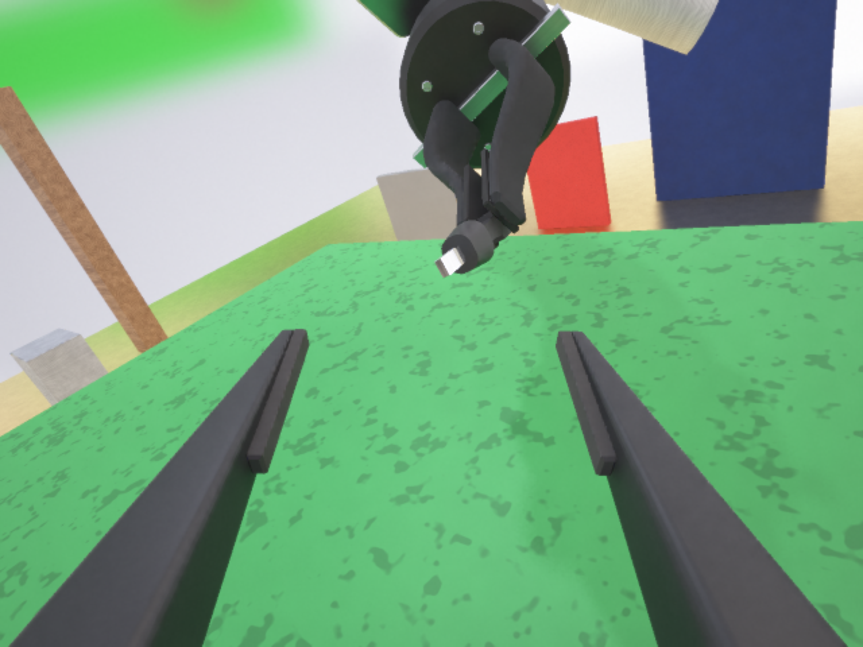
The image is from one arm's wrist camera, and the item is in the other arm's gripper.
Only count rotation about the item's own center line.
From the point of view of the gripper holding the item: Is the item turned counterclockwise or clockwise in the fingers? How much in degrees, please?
counterclockwise, 11°
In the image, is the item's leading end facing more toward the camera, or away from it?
toward
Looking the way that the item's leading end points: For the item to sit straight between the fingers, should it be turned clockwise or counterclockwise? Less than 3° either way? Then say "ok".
clockwise
